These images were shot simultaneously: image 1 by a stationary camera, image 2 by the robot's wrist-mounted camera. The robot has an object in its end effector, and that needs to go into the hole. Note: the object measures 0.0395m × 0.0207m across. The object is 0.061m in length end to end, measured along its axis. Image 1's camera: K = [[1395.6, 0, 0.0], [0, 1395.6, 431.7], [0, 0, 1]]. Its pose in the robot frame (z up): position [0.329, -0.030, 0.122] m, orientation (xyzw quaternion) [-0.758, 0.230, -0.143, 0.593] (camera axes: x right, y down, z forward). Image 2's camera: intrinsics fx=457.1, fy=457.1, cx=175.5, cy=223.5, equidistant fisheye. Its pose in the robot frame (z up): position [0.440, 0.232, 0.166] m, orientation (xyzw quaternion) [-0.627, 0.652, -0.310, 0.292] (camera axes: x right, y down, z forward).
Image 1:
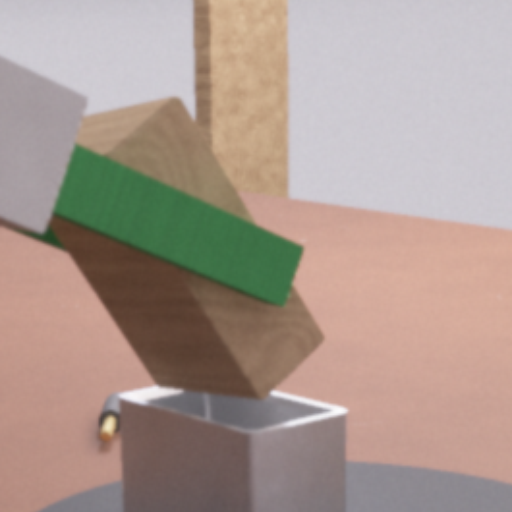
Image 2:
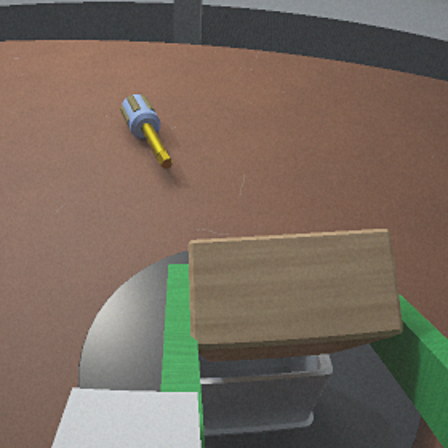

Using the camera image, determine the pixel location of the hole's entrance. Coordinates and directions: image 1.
(228, 402)
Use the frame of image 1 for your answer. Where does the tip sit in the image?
(239, 366)
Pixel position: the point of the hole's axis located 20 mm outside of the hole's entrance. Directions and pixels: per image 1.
(226, 313)
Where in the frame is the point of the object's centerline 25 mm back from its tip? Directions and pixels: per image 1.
(181, 274)
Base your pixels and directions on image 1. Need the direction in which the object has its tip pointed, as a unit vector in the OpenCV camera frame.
[0.55, 0.76, 0.35]
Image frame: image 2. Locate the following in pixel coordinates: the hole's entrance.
(256, 344)
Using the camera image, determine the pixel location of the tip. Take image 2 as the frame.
(269, 325)
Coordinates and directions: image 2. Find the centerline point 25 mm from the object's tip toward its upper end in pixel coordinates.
(277, 314)
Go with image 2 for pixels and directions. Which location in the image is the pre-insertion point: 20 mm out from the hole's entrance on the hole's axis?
(265, 303)
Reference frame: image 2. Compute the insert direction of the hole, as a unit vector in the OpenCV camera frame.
[-0.01, 0.77, 0.64]
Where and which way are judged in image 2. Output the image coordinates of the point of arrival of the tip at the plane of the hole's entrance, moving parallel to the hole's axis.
(265, 341)
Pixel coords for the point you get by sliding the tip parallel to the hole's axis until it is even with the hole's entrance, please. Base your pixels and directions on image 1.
(240, 404)
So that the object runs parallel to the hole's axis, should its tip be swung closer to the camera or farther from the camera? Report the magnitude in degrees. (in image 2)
32° closer
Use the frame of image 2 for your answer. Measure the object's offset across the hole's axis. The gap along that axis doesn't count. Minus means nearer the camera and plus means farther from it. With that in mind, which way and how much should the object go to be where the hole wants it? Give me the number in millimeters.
-1.8 mm
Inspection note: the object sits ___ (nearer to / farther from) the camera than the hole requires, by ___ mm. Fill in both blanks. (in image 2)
Farther from, 1.8 mm
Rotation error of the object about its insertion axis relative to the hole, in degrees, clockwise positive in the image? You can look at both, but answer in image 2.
+3
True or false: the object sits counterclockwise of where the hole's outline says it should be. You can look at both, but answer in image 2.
False.
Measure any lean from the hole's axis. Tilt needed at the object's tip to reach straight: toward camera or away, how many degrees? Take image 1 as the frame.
Toward, 15°
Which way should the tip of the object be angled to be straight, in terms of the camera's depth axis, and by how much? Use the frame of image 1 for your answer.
Toward the camera, 15°
